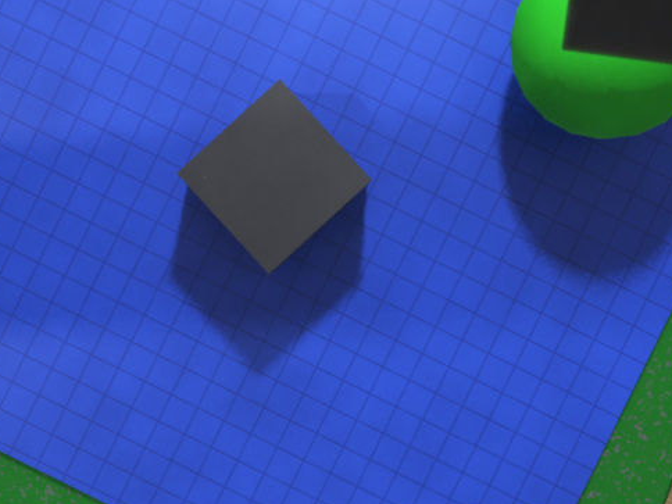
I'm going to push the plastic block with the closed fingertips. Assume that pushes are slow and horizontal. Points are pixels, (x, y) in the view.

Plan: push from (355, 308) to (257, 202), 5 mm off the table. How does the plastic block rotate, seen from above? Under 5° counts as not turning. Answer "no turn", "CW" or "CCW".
CW
